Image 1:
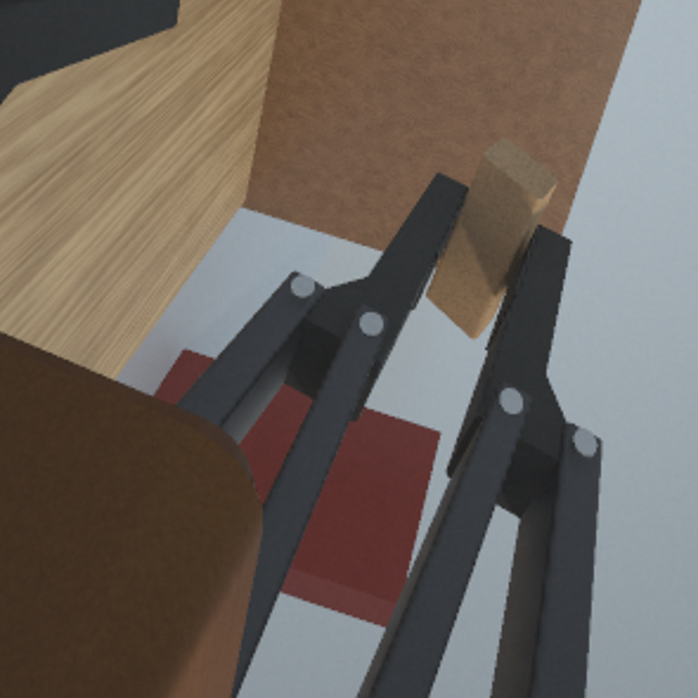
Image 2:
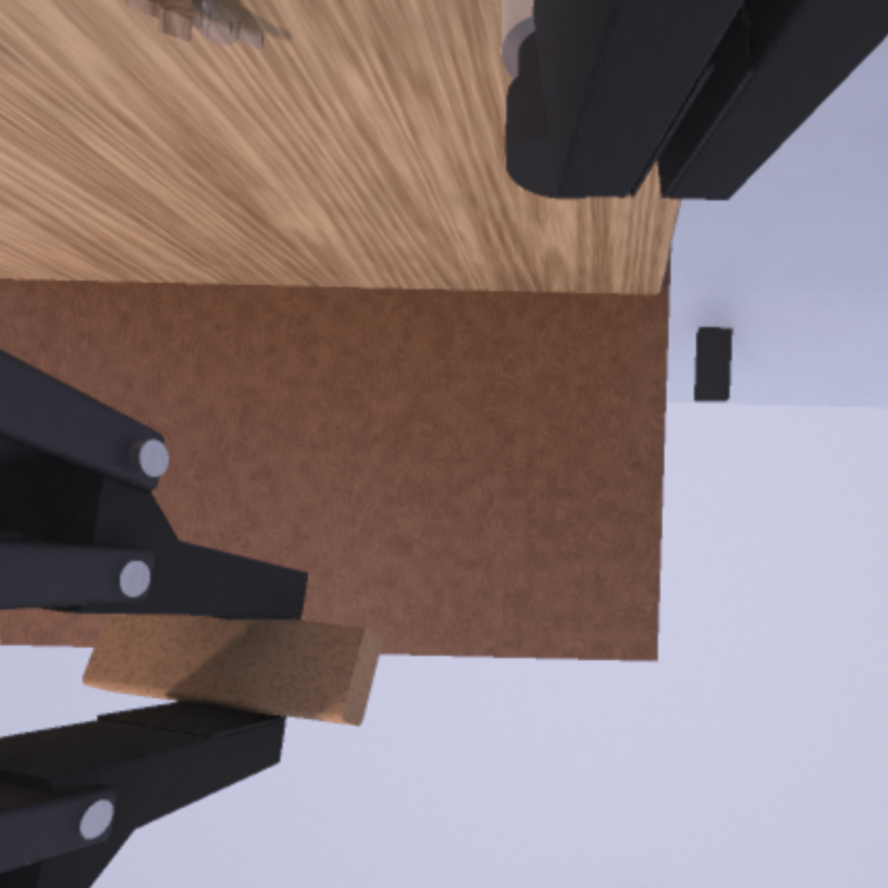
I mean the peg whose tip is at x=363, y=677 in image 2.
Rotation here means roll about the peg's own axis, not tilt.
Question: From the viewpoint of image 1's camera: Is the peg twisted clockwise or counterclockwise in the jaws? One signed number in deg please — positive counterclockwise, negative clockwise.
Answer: -17.0
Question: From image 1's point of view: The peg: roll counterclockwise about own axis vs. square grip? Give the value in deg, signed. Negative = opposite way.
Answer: -17.0
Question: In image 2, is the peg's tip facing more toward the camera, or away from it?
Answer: Toward
